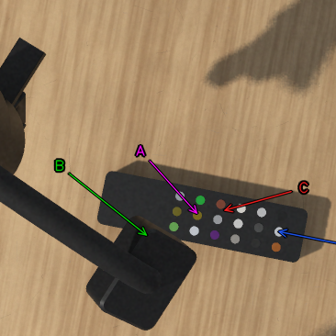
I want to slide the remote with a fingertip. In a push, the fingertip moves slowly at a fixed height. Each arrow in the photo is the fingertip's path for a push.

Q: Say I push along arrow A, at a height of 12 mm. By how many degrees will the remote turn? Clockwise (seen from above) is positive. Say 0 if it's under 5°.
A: -17
